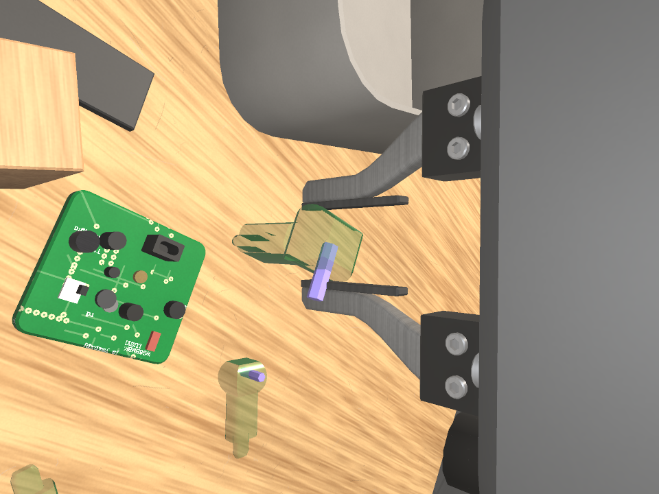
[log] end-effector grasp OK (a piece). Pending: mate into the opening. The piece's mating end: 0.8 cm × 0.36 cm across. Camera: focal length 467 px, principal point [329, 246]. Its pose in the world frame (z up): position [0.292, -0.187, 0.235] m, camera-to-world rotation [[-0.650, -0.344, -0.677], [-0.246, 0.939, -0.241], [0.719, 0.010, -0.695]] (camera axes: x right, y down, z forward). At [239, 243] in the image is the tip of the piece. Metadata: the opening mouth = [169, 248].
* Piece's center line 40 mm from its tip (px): [333, 245]
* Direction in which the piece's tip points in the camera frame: [-0.72, -0.01, 0.70]
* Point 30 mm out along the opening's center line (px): [211, 249]
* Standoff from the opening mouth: 49 mm
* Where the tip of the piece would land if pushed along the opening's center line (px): [164, 242]
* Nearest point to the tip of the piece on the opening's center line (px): [244, 250]

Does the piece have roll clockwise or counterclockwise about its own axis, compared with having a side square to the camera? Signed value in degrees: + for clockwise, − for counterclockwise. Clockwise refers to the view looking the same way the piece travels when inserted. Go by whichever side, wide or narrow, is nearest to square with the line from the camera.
+21.6

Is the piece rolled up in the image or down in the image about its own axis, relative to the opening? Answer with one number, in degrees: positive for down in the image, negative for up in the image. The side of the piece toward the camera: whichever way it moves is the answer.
0.0

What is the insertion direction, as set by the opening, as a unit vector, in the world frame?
[0.00, 0.00, -1.00]

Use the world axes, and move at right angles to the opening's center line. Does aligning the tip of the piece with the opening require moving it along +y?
Yes

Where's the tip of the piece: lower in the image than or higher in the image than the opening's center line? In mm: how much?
Higher, 2 mm

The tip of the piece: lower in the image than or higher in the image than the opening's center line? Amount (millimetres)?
Higher, 2 mm

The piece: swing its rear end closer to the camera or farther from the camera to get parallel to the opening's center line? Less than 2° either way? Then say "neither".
neither

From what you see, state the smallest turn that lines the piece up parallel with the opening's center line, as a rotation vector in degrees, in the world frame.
[0, 0, 0]

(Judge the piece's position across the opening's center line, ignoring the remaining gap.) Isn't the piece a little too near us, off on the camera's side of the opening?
Yes

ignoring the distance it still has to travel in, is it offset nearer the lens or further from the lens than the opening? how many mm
nearer the lens, 2 mm

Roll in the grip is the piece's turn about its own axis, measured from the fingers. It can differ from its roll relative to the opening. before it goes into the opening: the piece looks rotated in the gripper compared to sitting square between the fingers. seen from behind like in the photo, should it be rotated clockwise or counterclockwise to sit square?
counterclockwise

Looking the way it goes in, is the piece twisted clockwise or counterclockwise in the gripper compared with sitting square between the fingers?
It's twisted clockwise in the gripper.
